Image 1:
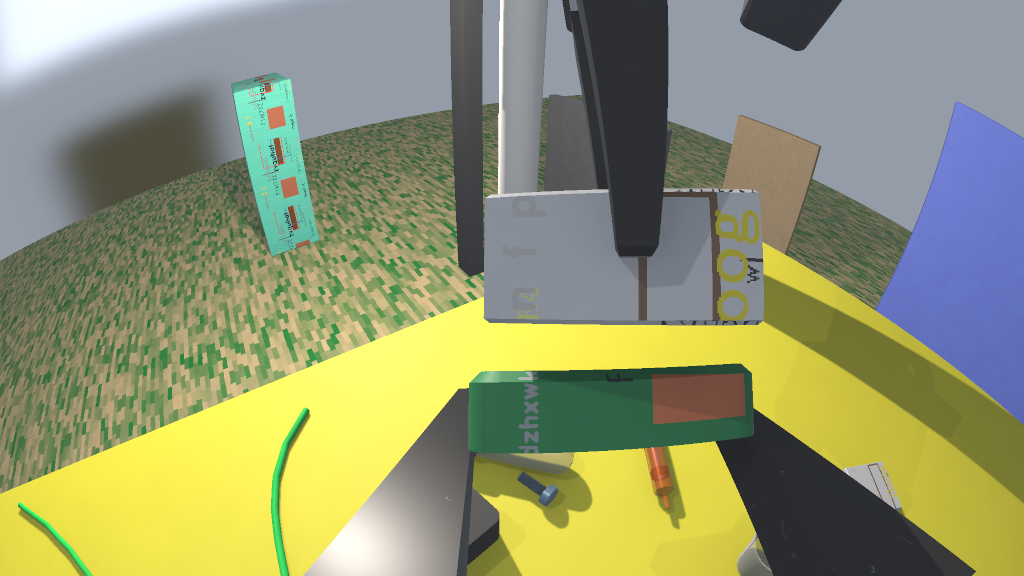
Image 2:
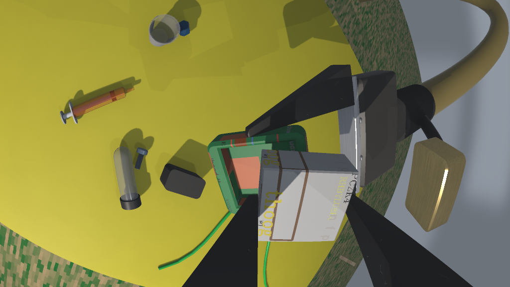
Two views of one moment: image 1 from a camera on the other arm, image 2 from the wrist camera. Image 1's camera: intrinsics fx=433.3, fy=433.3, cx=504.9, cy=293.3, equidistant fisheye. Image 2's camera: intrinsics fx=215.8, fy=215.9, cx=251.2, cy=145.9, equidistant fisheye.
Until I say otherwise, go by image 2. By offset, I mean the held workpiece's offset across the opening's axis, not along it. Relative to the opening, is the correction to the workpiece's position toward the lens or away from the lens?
Away from the lens
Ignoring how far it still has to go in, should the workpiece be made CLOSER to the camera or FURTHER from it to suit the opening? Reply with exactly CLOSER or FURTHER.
FURTHER
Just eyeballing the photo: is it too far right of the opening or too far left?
It's too far right.
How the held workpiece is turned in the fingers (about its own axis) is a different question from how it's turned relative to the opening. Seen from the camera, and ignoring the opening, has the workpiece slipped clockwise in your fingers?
Yes
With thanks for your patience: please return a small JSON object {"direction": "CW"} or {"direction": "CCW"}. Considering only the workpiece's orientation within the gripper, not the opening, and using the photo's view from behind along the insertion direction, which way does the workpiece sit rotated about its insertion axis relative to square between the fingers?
{"direction": "CW"}
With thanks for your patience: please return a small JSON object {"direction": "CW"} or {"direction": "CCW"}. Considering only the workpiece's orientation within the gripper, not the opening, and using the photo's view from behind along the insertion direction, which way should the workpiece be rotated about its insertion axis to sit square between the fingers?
{"direction": "CCW"}
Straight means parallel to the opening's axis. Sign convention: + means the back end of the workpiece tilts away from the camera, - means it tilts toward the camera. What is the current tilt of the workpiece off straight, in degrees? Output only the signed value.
-5
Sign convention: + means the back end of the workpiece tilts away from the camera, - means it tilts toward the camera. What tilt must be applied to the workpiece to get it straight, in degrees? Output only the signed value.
+5
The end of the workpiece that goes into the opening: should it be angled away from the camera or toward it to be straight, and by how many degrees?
Toward the camera, 5°
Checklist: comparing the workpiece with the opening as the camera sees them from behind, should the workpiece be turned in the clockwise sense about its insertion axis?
No
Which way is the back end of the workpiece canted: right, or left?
It's canted right.
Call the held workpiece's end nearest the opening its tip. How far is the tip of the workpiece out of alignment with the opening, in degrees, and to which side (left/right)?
12 degrees, left
